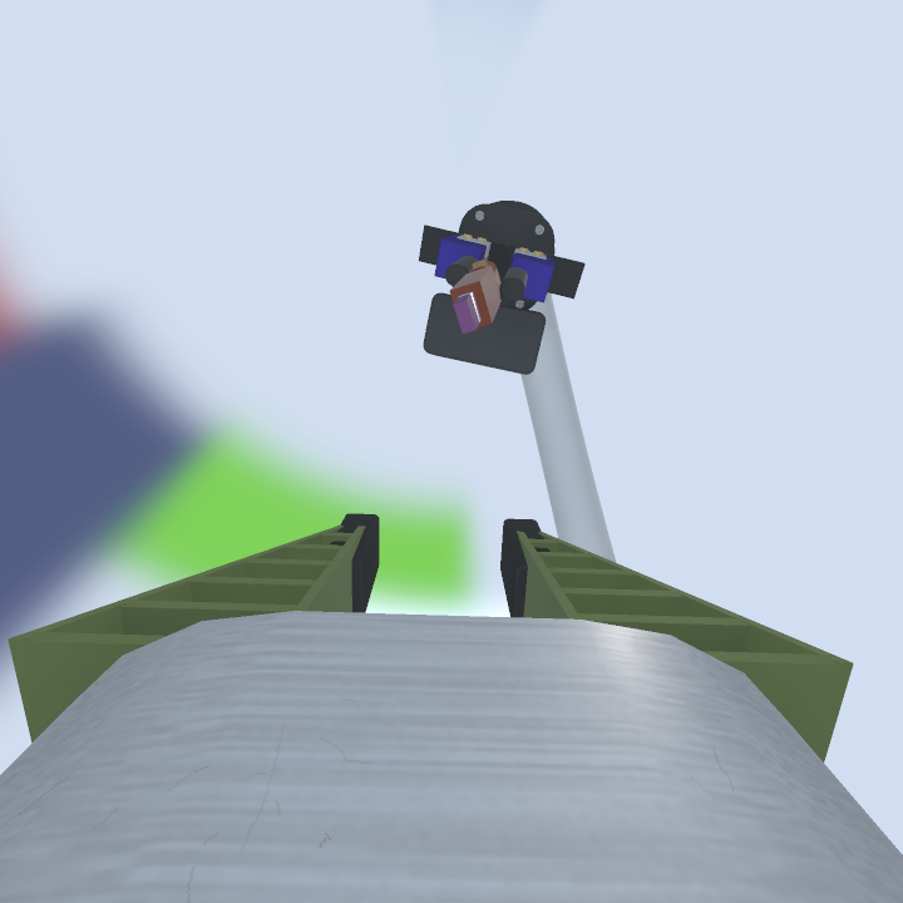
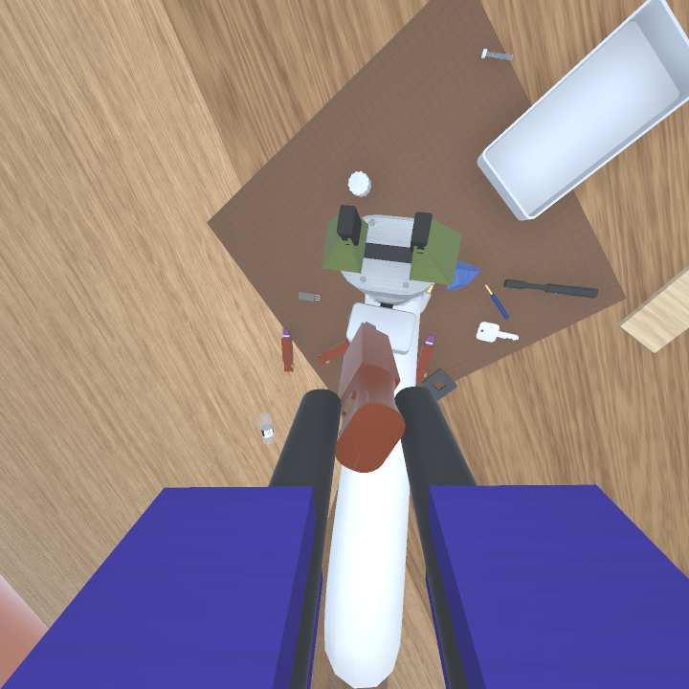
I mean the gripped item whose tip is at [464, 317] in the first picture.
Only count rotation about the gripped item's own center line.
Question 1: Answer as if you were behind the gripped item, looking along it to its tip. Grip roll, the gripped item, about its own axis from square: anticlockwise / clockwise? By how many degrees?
30° clockwise
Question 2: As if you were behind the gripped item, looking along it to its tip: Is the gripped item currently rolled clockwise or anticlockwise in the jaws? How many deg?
30° clockwise
